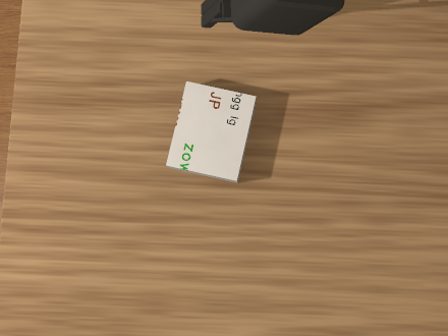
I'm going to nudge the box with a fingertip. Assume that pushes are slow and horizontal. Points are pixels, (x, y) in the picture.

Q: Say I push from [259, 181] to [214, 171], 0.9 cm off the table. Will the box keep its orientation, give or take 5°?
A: No.

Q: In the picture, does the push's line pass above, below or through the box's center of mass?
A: Below it

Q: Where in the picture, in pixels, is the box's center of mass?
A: [212, 132]

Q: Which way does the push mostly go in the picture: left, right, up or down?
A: left
